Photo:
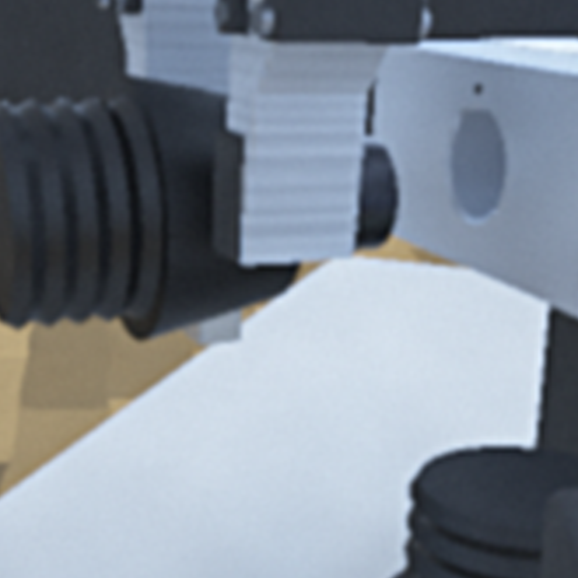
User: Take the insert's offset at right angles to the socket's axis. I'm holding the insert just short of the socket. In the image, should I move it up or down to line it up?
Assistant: up
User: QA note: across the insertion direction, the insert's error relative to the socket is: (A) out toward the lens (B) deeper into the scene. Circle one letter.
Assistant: A
